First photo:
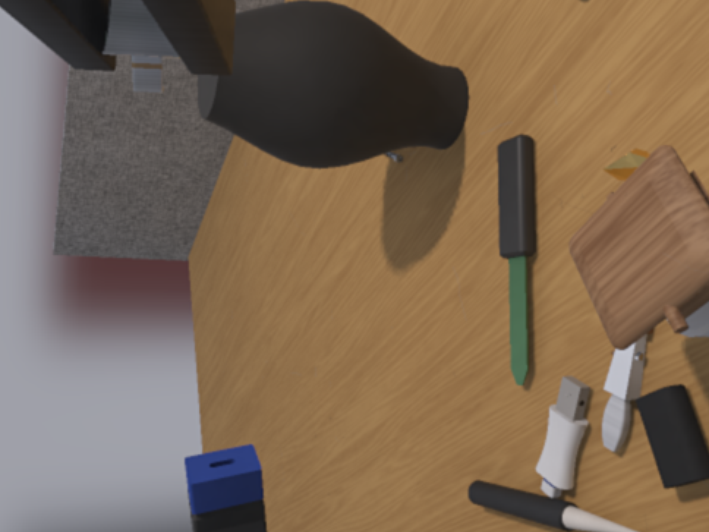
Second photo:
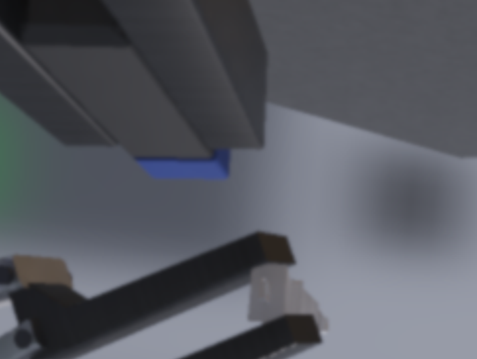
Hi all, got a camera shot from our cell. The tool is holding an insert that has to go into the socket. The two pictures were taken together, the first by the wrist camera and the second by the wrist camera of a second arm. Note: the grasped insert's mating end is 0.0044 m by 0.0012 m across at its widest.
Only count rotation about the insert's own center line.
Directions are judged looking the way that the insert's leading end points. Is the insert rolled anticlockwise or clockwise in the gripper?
anticlockwise
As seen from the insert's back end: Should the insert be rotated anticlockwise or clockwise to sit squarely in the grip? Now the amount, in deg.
clockwise, 23°
